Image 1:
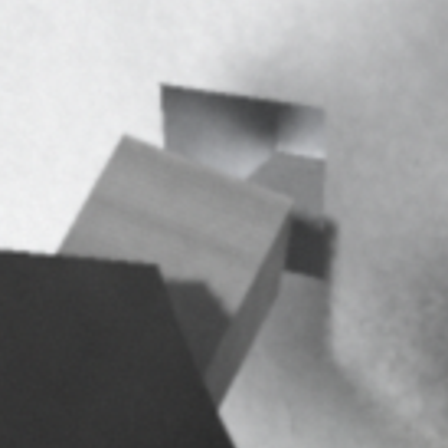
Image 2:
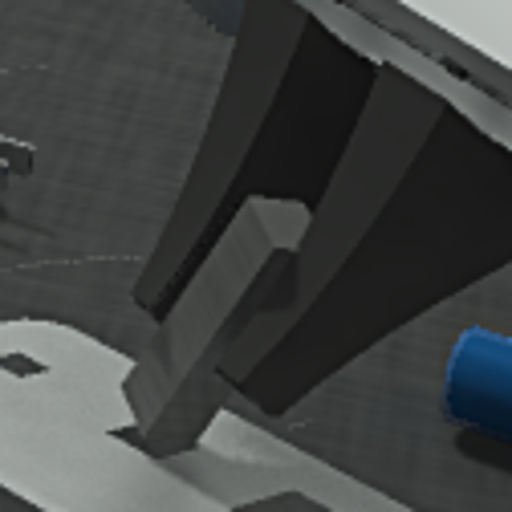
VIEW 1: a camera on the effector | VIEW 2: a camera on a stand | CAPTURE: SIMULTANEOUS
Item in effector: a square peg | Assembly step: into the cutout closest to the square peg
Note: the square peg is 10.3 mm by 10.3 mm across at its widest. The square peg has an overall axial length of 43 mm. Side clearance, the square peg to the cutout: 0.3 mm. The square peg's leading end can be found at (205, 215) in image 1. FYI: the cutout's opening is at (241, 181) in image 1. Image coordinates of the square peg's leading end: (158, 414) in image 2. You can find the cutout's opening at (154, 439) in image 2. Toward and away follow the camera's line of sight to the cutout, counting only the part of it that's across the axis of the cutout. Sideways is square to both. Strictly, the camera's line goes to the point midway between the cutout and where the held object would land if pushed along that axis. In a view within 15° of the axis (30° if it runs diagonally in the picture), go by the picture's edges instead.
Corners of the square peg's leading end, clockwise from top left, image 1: (123, 132), (294, 199), (279, 291), (128, 229)
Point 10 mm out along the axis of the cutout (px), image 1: (153, 259)
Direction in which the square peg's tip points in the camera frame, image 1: [0.47, -0.85, 0.25]
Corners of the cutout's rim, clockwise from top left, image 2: (105, 432), (152, 419), (202, 447), (156, 460)
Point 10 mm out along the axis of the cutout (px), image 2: (163, 380)
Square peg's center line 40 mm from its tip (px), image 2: (279, 239)
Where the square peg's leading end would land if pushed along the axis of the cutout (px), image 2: (154, 439)
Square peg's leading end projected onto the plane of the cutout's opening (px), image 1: (241, 183)
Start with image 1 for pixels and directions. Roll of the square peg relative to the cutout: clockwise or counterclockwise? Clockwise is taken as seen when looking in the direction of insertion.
Clockwise
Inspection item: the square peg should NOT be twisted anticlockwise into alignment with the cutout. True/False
False
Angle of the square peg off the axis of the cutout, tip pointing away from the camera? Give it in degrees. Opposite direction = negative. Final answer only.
-19
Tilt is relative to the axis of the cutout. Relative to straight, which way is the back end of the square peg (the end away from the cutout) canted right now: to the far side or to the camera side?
Far side
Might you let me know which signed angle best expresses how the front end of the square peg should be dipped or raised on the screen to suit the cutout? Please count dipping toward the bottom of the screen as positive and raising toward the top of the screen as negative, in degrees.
+18°
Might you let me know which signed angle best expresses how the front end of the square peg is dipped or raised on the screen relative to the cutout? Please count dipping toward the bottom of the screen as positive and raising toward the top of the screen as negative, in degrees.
-18°
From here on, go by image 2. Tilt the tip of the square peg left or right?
Right
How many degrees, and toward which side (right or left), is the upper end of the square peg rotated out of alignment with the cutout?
20° to the right
